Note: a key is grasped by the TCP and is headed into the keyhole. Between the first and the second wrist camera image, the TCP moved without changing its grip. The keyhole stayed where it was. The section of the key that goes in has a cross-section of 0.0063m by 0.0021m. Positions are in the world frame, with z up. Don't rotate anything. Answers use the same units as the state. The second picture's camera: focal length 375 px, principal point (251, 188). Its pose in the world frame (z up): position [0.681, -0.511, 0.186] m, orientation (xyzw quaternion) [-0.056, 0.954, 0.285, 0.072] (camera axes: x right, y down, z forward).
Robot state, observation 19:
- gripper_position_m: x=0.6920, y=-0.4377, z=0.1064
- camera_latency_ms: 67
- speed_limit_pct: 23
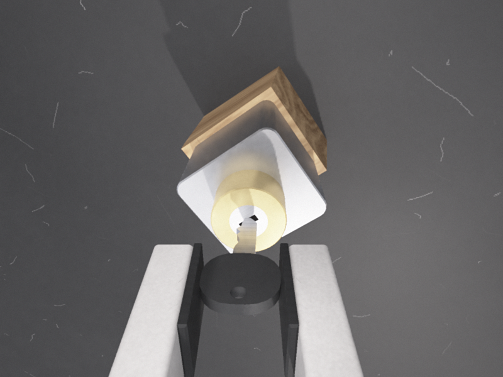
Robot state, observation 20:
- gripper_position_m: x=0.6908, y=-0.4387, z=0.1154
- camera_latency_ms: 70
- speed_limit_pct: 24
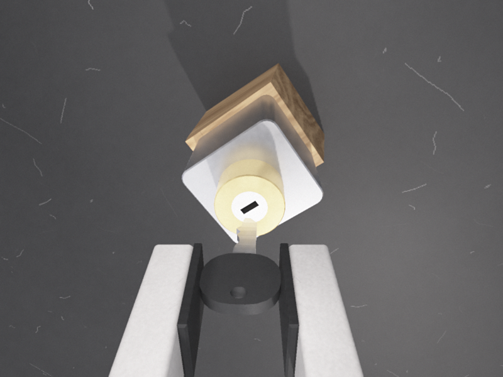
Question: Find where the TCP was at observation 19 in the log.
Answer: x=0.6920, y=-0.4377, z=0.1064
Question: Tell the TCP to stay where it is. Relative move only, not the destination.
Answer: x=0.0000, y=0.0000, z=0.0000
